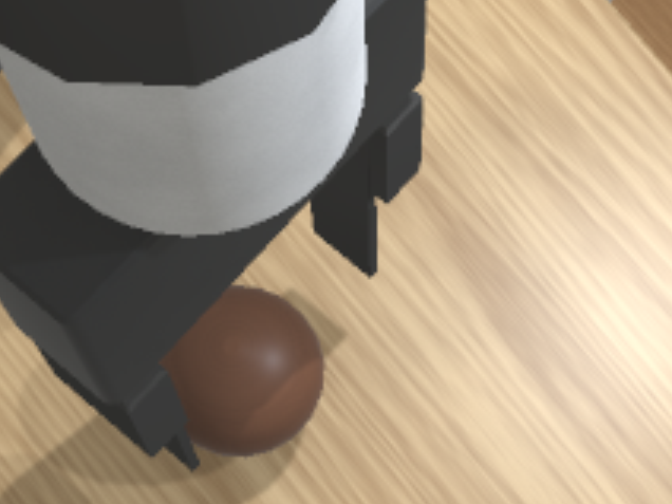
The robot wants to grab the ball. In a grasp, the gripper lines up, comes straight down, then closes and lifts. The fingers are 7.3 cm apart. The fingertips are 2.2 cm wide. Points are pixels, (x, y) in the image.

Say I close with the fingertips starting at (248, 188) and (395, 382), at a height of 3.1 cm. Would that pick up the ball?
No.
